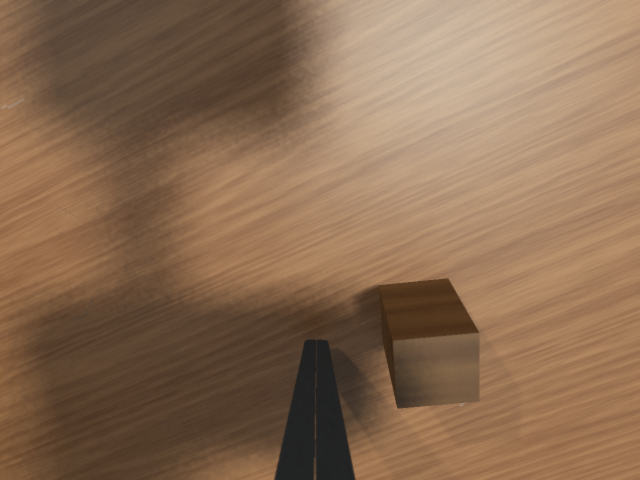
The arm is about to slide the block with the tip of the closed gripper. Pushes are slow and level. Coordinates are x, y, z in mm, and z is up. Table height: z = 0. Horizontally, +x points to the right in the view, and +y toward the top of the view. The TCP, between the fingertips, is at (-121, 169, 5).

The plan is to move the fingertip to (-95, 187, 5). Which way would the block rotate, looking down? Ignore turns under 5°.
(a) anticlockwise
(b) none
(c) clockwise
c

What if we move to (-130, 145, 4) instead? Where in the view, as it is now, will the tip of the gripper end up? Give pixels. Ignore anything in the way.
(289, 408)
